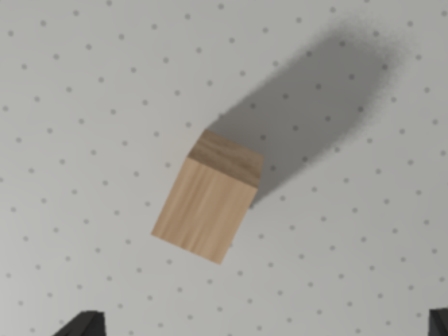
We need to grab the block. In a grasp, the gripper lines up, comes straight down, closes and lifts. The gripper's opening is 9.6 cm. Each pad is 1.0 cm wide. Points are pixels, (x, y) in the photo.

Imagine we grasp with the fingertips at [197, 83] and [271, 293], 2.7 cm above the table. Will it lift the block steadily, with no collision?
No
